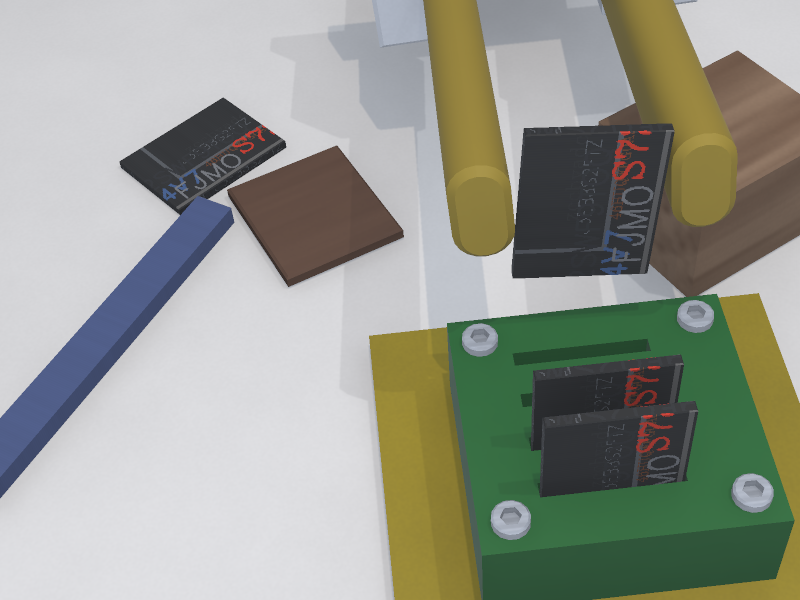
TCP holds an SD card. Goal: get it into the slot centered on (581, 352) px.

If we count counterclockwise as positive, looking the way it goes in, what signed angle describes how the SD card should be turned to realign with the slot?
1.9°
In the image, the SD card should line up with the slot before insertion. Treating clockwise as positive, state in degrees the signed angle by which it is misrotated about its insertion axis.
+1.9°
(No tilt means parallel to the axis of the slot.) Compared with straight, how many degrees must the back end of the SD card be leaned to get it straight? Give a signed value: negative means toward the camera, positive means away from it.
-4.0°
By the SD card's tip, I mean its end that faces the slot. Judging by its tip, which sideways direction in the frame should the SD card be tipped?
Right
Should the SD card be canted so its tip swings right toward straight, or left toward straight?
Right
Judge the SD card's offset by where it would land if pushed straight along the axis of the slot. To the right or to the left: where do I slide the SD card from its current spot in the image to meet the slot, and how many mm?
To the right, 1 mm
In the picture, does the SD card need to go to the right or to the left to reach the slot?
It needs to go to the right.
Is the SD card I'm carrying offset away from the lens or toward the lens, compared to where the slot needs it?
It's offset away from the lens.
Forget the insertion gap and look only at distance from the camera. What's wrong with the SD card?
Too far from the camera.
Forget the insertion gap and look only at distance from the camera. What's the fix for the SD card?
Move it toward the camera.
